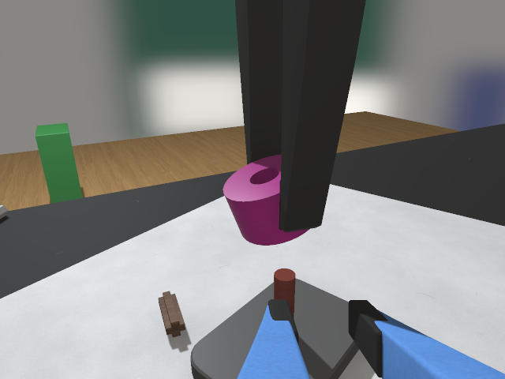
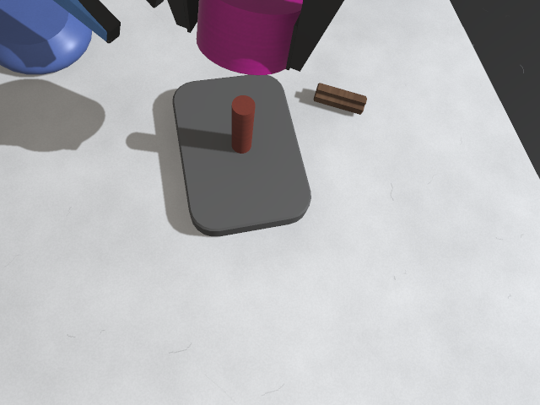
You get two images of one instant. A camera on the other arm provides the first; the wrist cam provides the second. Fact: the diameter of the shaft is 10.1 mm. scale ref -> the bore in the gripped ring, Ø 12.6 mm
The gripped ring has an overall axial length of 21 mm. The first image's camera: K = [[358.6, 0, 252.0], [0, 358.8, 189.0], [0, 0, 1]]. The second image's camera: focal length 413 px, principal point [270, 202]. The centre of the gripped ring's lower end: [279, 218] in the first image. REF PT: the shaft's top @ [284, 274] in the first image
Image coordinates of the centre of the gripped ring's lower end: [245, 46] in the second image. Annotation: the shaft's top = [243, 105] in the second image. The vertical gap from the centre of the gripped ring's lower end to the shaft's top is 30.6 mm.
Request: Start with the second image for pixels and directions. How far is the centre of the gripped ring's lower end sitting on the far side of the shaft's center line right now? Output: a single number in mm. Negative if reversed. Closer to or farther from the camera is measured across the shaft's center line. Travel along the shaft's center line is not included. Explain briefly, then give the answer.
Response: The second image: lower end at [245, 46], shaft at [243, 105]
The first image: lower end at [279, 218], shaft at [284, 274]
Let g be the gap along the axis, d the offset away from the second image's camera, and s the offset to the right in the second image
s ≈ -0.3 mm
In the second image it looks 20.6 mm out along the axis: 0.57 g + 0.82 d = 20.6
In the first image it looks 23.3 mm out along the axis: 0.82 g - 0.39 d + 0.43 s = 23.3
Solving: g = 30.5 mm, d = 4.0 mm
So: +4.0

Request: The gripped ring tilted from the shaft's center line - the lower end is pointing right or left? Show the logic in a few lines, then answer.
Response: Lower end at [245, 46]
10 mm back along its center line: [250, 20]
If it were straight, that would be at [246, 25]
The difference has a component of 3.1 px right
At about 2.93 px/mm, that's 3.1 / 2.93 = 1.1 mm
Its tail end leans asin(1.1 / 10) = 6° that way, so its lower end points left
So: Left

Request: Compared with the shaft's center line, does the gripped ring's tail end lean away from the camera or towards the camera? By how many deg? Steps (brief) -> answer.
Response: If it were straight, the gripped ring would be seen about 42° from end-on
It's seen about 61° from end-on
Its tail end leans 61 - 42 = 19° away from the camera, so its lower end points towards the camera
So: Away, 19°
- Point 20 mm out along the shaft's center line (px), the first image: [285, 236]
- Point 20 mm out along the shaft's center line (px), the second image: [245, 74]
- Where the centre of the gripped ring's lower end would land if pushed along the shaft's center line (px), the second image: [243, 97]
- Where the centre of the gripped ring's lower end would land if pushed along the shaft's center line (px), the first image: [278, 278]

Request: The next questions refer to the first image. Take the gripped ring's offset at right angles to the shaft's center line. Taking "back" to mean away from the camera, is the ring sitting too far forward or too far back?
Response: too far forward
